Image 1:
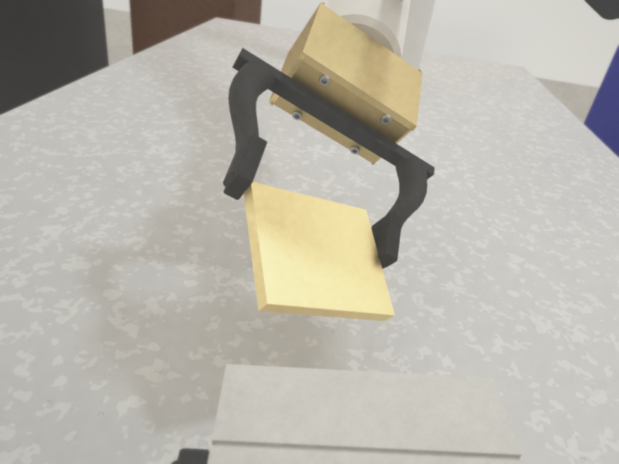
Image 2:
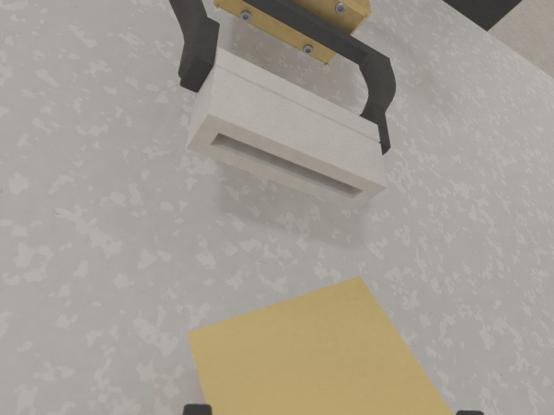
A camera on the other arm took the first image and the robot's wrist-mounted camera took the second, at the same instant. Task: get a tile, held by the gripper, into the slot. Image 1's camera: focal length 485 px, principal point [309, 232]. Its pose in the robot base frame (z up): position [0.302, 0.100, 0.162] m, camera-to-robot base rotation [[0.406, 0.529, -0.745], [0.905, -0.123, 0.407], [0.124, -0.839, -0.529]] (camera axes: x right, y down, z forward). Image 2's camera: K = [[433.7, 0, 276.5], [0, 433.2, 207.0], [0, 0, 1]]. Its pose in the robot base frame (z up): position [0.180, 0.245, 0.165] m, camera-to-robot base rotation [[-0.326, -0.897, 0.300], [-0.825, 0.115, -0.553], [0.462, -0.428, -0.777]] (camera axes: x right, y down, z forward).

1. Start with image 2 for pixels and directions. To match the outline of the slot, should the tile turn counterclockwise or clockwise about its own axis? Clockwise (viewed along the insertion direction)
Clockwise

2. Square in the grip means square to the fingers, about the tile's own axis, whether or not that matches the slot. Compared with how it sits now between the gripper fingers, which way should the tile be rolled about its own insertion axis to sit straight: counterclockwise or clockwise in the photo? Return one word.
clockwise

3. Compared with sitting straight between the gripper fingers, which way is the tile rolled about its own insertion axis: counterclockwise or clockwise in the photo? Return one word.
counterclockwise

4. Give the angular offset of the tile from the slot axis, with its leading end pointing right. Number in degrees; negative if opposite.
-22

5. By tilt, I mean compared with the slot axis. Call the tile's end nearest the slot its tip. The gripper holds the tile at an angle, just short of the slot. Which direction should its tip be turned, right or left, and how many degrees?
Right, 22 degrees

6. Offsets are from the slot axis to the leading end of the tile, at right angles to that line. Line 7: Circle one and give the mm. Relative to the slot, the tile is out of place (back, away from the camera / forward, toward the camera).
Back, away from the camera, 14.6 mm

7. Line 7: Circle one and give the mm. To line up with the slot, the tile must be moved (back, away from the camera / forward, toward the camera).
Forward, toward the camera, 14.6 mm

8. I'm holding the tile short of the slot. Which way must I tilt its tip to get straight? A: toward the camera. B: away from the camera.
A

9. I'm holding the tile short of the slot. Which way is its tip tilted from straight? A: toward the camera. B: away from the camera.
B

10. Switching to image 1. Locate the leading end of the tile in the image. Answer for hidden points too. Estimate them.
[332, 313]

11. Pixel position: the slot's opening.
[356, 392]

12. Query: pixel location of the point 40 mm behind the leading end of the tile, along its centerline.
[312, 219]

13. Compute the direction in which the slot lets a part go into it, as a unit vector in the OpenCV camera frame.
[-0.01, 0.58, -0.81]

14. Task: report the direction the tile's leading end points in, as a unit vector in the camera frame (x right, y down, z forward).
[0.17, 0.85, -0.49]

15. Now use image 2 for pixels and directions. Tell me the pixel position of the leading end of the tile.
[278, 308]

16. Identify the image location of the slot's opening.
[292, 169]

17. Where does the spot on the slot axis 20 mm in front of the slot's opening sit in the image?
[292, 219]

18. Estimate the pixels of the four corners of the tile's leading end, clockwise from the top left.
[186, 332], [359, 275], [357, 287], [189, 343]

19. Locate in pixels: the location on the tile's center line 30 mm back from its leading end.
[320, 397]

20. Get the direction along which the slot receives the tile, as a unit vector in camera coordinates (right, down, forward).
[0.02, -0.84, 0.55]

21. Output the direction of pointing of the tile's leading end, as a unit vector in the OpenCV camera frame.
[-0.36, -0.63, 0.69]

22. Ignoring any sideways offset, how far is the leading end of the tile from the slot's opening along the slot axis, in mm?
43.4 mm

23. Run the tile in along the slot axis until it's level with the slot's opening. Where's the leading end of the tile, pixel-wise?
[279, 193]

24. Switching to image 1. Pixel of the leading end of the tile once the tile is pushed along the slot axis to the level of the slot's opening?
[336, 423]

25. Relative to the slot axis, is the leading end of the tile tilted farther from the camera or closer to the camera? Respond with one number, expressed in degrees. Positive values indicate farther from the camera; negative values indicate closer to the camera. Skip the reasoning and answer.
25

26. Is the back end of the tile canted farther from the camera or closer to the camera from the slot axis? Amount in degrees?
Closer, 25°
